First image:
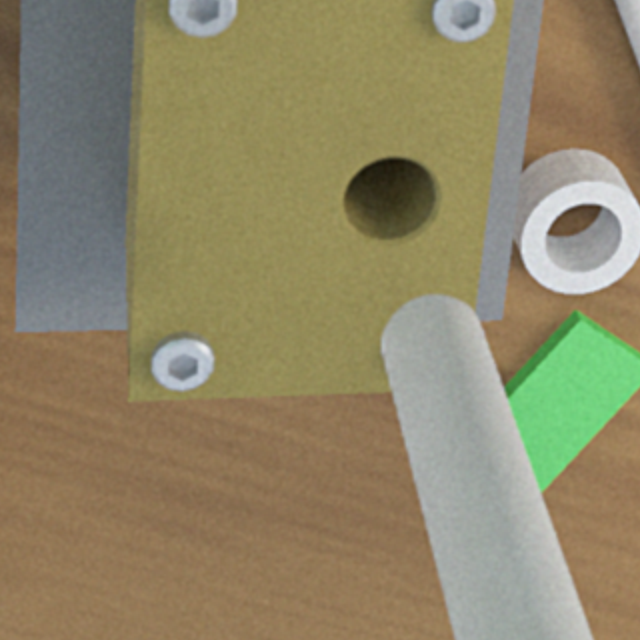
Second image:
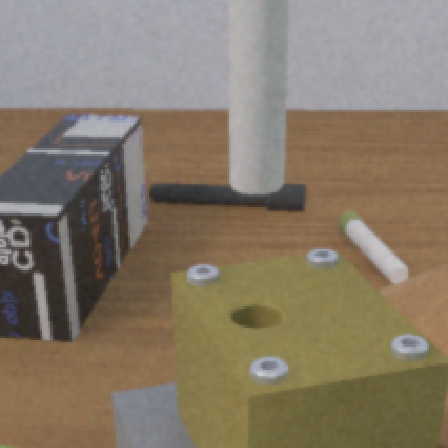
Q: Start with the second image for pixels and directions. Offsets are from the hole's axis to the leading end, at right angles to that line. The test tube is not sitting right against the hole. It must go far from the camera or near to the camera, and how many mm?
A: Near to the camera, by 1 mm.
